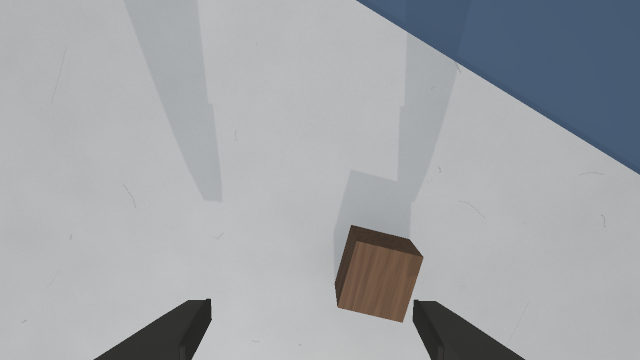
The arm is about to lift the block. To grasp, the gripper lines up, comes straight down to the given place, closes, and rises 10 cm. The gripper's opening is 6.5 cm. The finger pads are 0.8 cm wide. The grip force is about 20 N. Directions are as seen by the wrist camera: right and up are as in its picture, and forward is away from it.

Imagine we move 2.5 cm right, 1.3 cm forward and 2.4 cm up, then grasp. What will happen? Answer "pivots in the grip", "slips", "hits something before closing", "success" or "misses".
slips

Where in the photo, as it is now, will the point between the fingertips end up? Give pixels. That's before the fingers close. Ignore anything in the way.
(383, 230)
